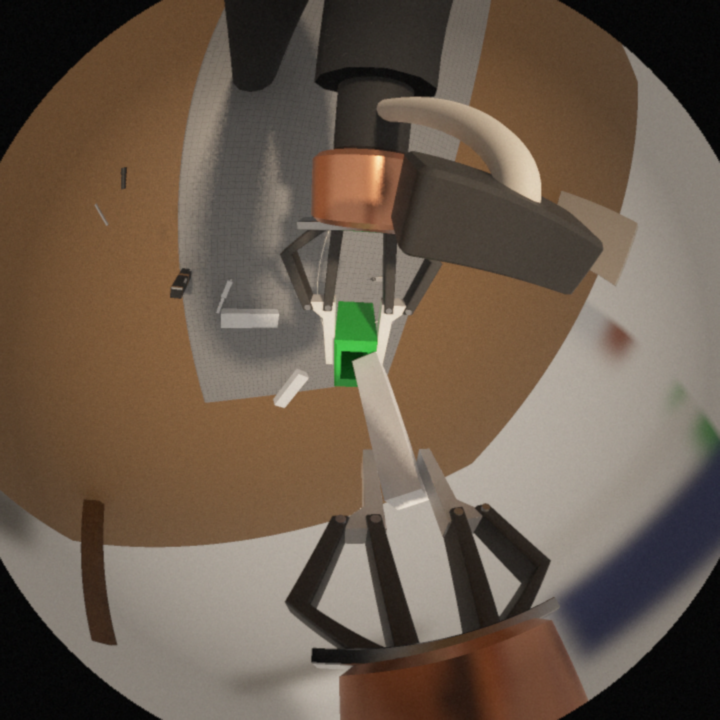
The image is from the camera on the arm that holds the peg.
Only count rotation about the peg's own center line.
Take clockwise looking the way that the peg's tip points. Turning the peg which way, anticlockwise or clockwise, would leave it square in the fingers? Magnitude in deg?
25° clockwise
